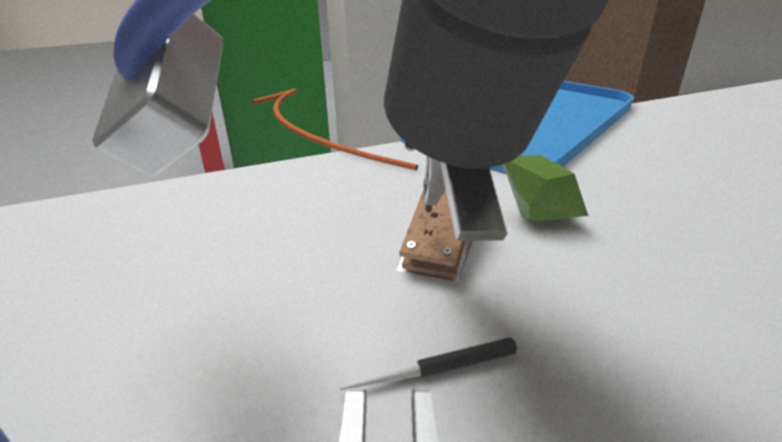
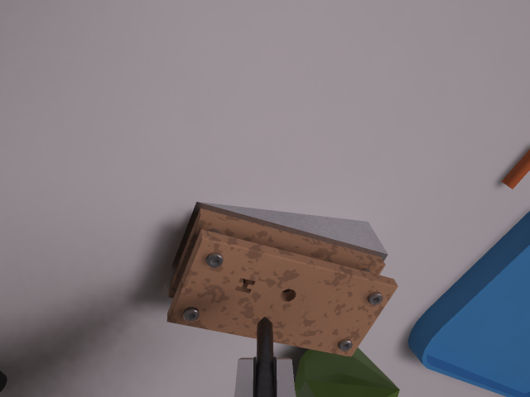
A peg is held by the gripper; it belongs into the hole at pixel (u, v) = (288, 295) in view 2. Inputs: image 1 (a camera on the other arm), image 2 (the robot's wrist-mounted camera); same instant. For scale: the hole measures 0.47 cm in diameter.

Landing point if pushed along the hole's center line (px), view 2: (259, 288)
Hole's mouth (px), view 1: (434, 215)
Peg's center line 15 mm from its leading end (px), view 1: (427, 195)
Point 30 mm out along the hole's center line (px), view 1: (431, 176)
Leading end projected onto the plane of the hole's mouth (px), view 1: (430, 226)
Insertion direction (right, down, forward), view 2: [-0.14, -0.50, 0.86]
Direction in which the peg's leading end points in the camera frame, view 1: [0.10, 0.56, 0.82]

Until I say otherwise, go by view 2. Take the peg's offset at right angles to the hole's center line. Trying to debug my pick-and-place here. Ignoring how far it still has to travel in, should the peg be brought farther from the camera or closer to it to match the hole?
Farther
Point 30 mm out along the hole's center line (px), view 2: (311, 381)
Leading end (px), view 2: (264, 318)
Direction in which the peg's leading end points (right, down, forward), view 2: [0.00, -0.50, 0.86]
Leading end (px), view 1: (428, 212)

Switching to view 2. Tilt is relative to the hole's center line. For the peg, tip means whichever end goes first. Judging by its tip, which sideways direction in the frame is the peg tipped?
Right

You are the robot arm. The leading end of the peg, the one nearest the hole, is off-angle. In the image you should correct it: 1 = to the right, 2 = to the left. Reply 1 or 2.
2
